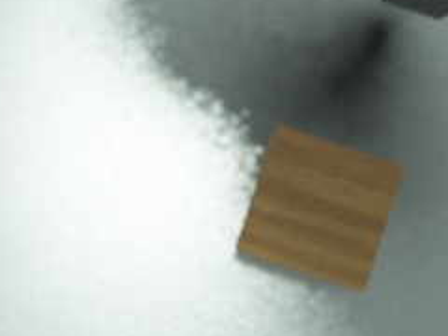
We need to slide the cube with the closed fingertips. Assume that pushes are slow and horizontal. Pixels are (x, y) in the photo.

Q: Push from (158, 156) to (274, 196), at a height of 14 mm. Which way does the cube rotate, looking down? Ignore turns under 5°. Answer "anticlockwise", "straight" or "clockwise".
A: straight
